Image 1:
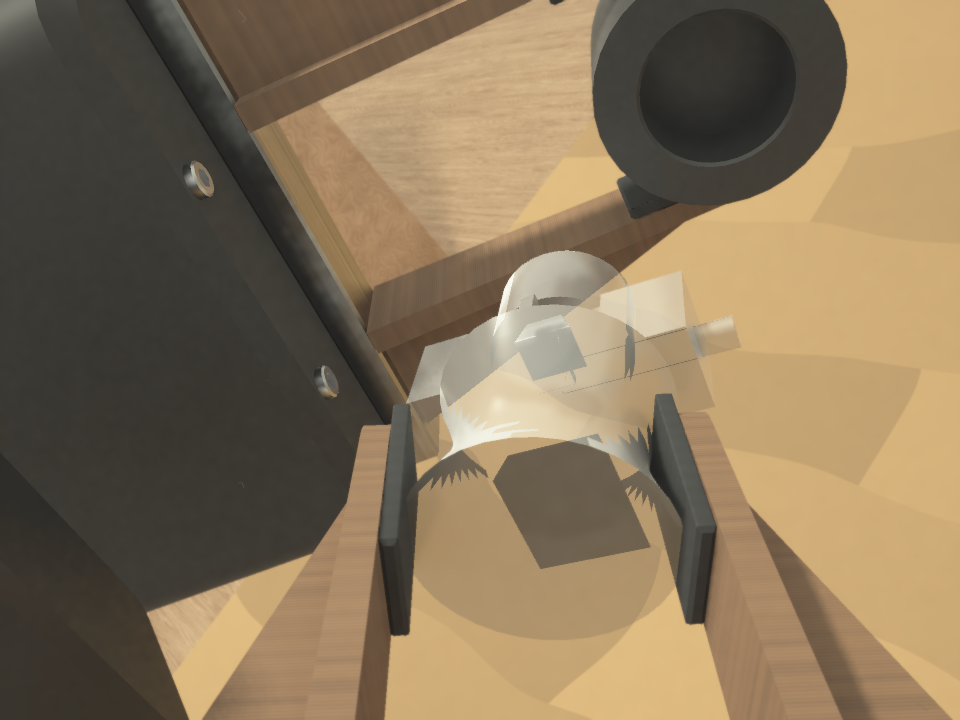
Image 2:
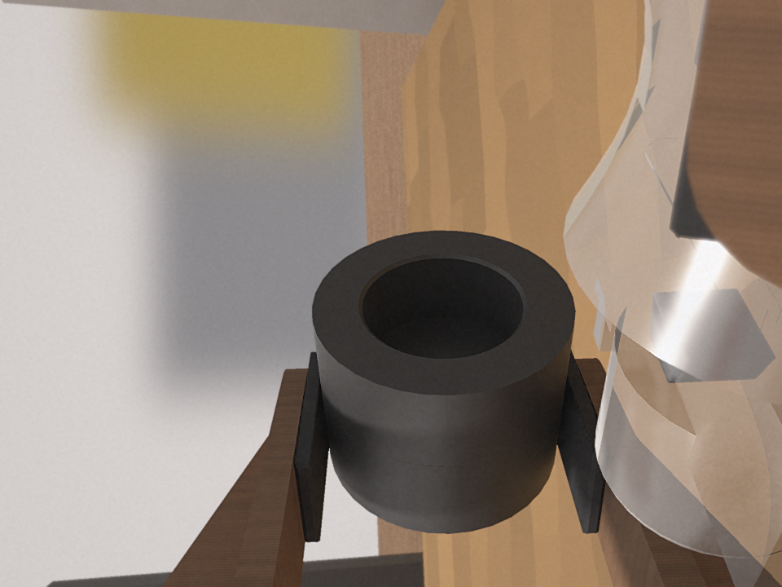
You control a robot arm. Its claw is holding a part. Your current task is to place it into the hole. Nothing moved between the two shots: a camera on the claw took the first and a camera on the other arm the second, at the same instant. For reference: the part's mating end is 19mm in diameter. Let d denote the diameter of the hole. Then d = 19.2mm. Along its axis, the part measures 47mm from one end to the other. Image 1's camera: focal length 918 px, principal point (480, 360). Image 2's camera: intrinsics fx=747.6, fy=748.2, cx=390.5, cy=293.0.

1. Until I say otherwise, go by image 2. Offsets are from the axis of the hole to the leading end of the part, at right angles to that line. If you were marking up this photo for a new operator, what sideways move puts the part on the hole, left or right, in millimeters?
Left, 27.7 mm

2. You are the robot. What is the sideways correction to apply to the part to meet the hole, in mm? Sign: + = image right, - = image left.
-27.7 mm

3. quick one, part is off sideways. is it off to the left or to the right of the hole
to the right

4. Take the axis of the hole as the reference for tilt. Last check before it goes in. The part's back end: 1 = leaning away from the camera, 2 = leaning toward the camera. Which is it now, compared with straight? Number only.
2

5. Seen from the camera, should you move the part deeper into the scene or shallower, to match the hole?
Deeper
